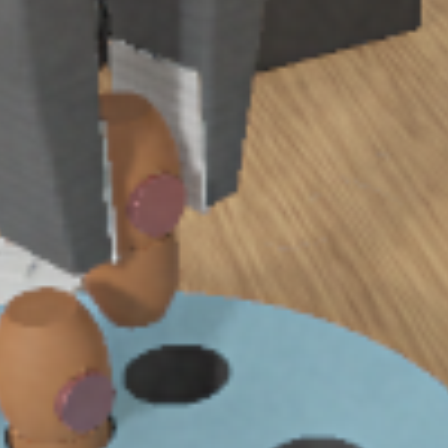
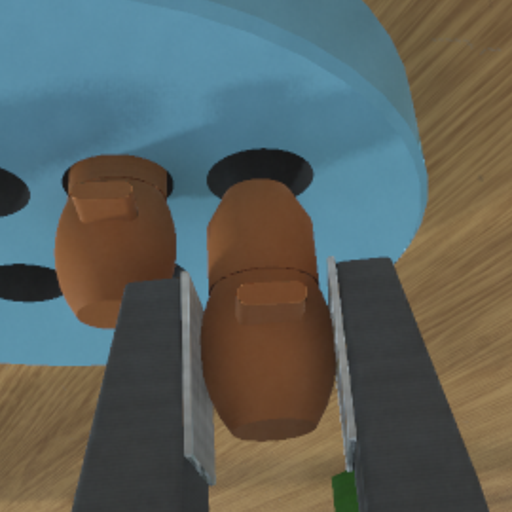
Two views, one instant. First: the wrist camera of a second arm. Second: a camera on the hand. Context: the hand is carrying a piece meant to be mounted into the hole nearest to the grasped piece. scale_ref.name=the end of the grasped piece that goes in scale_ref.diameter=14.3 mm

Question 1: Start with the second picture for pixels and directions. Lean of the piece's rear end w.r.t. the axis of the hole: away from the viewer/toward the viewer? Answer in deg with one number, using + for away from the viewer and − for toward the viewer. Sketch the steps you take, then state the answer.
Leading end at (257, 197)
30 mm back along its center line: (273, 411)
If it were straight, that would be at (273, 411)
The difference has a component of 0.0 px away from the viewer
At about 2.33 px/mm, that's 0.0 / 2.33 = 0.0 mm
Its rear end leans asin(0.0 / 30) = 0° that way
Answer: 0

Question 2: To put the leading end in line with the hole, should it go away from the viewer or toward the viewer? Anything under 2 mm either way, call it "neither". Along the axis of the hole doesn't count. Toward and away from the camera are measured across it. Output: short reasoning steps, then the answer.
The second picture: leading end at (257, 197), hole at (260, 179)
The first picture: leading end at (135, 311), hole at (176, 374)
Let g be the gap along the axis, d the offset away from the second picture's camera, and s the offset to the right in the second picture
s ≈ -0.6 mm
In the second picture it looks 2.5 mm out along the axis: 0.84 g + 0.54 d = 2.5
In the first picture it looks 9.8 mm out along the axis: 0.83 g - 0.45 d + 0.34 s = 9.8
Solving: g = 7.9 mm, d = -7.7 mm
Answer: Away
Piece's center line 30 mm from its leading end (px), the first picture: (116, 123)
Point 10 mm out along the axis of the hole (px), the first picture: (171, 317)
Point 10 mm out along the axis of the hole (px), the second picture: (264, 236)
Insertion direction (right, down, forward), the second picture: [-0.09, -0.86, 0.50]
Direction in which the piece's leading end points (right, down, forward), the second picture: [-0.09, -0.86, 0.50]
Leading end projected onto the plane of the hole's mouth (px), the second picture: (254, 150)
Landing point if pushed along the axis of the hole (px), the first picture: (140, 355)

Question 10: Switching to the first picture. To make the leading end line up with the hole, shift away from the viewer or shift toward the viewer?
Toward

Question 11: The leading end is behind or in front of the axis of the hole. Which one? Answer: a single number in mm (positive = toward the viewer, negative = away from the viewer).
-5.9
